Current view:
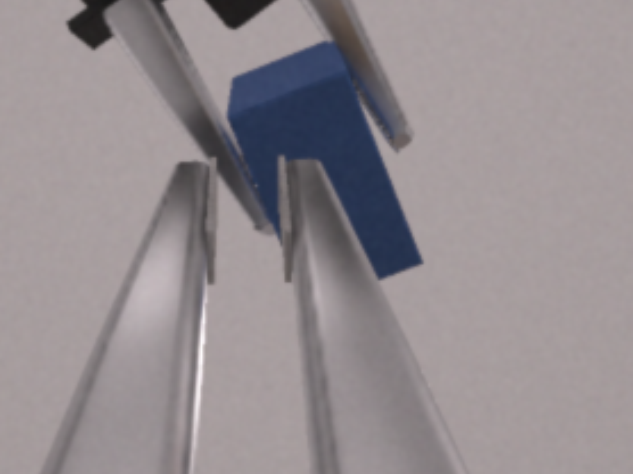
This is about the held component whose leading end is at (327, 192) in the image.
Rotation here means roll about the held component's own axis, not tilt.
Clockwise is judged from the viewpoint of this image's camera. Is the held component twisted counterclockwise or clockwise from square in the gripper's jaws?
clockwise
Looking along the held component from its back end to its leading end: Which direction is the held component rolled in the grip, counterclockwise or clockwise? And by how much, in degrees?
counterclockwise, 13°
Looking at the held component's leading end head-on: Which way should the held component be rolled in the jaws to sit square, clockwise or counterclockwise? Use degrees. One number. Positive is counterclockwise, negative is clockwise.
+13
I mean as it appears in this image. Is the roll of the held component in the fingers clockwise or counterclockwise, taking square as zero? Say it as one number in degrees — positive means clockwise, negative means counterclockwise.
+13
